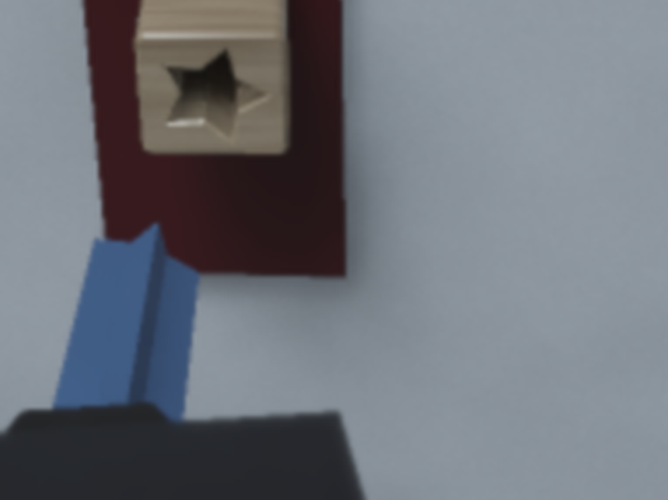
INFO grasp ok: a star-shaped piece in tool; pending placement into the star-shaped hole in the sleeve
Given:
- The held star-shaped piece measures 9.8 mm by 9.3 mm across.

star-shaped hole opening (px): [211, 96]
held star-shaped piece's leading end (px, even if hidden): [142, 267]
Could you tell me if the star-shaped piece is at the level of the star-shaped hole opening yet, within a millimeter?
no
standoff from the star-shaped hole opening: 22 mm
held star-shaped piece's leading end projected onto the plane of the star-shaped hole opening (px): [160, 132]
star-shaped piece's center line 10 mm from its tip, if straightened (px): [132, 343]
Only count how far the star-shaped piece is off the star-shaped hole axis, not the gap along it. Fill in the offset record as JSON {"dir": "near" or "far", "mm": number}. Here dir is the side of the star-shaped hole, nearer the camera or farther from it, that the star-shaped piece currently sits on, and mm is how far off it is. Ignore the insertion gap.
{"dir": "far", "mm": 5}
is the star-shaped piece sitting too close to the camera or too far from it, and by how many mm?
too far from the camera, 5 mm
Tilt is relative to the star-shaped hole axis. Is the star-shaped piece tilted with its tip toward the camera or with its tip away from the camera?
It's tilted 9° with its tip away from the camera.
